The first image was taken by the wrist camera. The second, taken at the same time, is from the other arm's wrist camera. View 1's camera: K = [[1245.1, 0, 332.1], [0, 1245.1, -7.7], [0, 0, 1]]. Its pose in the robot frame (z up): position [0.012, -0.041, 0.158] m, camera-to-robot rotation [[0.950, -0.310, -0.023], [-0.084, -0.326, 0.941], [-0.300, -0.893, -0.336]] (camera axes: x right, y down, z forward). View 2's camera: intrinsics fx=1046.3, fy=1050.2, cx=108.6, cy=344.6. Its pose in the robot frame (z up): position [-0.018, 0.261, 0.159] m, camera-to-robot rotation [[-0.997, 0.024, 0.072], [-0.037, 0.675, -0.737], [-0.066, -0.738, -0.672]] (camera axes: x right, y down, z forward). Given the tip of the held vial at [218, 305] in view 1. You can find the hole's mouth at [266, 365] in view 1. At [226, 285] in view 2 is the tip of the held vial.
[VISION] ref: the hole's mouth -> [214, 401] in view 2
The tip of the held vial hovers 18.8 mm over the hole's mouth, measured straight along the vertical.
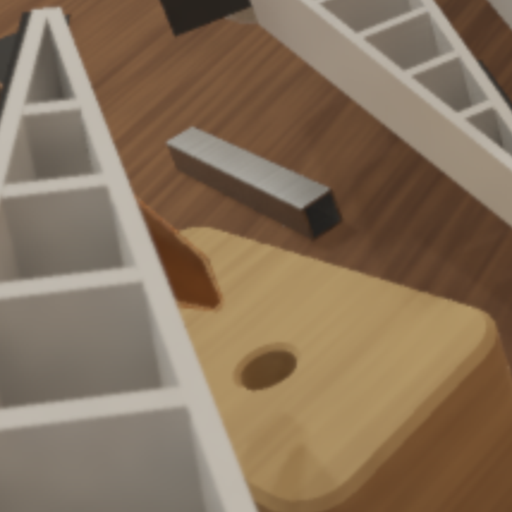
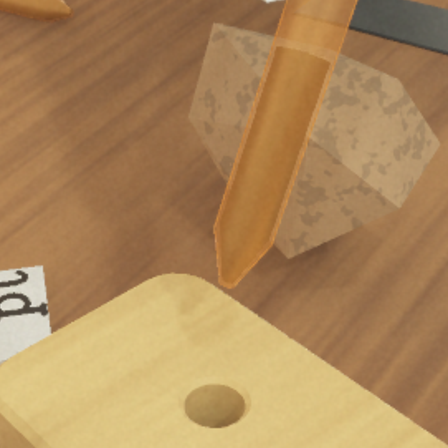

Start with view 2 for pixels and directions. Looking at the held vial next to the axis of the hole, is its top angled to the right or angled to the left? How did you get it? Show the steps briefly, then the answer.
Tip at [226, 285]
30 mm back along its center line: [287, 101]
If it were straight, that would be at [228, 118]
The difference has a component of 61.3 px to the right
At about 7.03 px/mm, that's 61.3 / 7.03 = 8.7 mm
Its top leans asin(8.7 / 30) = 17° that way, so its tip points to the left
Answer: Right

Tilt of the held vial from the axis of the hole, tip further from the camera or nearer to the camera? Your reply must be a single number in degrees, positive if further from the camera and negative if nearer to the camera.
-19

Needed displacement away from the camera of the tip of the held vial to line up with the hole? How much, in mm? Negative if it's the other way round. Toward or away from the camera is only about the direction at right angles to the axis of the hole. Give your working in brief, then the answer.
View 2: tip at [226, 285], hole at [214, 401]
View 1: tip at [218, 305], hole at [266, 365]
Let g be the gap along the axis, d the offset away from view 2's camera, and s the offset to the right in view 2
s ≈ 1.8 mm
In view 2 it looks 18.5 mm out along the axis: 0.7 g + 0.71 d - 0.01 s = 18.5
In view 1 it looks 11.7 mm out along the axis: 0.83 g - 0.55 d + 0.13 s = 11.7
Solving: g = 18.8 mm, d = 7.5 mm
Answer: -7.5
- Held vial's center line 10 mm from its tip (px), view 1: [180, 274]
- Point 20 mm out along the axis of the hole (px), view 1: [228, 269]
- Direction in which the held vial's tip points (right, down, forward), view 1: [0.54, 0.62, 0.58]
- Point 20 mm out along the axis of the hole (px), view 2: [214, 309]
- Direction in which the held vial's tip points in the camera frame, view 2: [-0.25, 0.87, 0.41]
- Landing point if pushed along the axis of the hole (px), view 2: [225, 370]
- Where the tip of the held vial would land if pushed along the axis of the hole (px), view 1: [255, 397]

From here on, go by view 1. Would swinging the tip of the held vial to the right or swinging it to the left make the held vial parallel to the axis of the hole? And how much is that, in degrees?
Left, 21°

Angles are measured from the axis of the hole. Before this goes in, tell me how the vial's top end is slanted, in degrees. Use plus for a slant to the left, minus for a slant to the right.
+21°

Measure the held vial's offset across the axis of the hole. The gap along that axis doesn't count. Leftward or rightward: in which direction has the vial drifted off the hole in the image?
Leftward

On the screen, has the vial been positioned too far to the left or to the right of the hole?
It has been positioned too far to the left.
